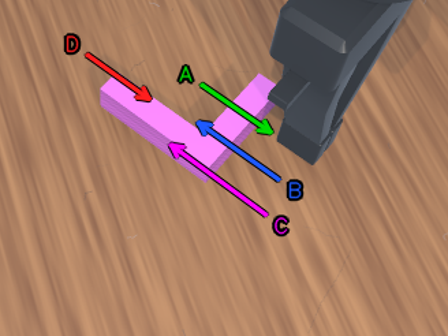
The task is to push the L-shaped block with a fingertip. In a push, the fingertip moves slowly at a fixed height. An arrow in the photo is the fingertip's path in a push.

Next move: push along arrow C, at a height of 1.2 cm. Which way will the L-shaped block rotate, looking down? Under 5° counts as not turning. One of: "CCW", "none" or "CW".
CW
